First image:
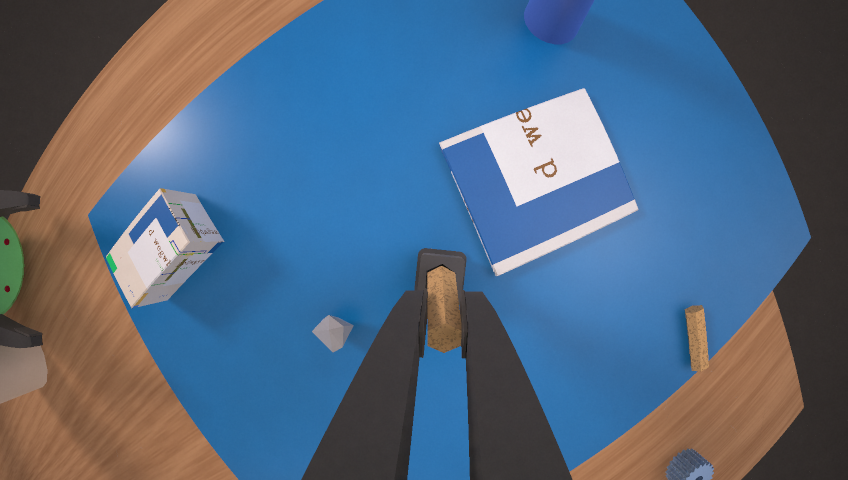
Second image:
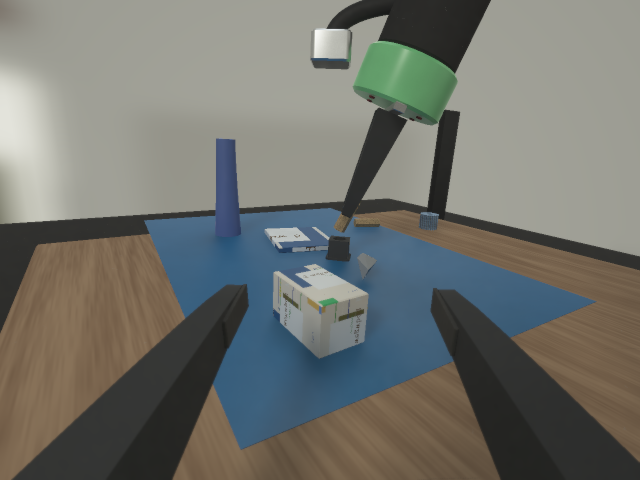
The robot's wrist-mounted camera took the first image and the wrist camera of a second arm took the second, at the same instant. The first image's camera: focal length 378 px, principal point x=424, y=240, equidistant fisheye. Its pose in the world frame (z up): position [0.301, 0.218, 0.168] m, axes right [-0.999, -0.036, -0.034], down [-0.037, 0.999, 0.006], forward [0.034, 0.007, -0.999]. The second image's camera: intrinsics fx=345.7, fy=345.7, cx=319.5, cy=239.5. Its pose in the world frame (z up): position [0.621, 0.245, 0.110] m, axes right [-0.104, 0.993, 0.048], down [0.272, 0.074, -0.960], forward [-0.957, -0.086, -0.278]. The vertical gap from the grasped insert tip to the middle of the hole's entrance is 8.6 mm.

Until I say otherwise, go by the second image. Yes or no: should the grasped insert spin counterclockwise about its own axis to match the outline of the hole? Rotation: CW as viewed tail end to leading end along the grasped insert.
no

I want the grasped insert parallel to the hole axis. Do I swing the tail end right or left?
left
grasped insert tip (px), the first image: x=441, y=279
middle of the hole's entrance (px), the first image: x=440, y=280
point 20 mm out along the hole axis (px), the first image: x=441, y=287
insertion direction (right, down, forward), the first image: [0.03, -0.01, 1.00]
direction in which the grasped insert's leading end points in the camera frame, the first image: [0.01, -0.42, 0.91]
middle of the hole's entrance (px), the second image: x=339, y=238
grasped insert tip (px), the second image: x=338, y=229
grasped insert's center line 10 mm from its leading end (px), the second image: x=343, y=220
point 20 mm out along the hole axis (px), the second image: x=340, y=218
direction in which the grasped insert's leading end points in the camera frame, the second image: [-0.46, 0.85, 0.25]
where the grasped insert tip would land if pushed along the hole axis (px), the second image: x=338, y=238
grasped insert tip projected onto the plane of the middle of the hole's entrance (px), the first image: x=440, y=277

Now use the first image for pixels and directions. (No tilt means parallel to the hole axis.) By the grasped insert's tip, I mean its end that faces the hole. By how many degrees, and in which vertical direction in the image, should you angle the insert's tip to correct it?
25° down

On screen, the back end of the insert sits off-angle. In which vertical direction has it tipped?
Down

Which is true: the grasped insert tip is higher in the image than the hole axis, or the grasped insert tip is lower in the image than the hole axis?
higher

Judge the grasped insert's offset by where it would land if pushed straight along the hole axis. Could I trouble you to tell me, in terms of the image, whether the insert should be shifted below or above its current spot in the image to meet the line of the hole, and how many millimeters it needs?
Below, 1.4 mm
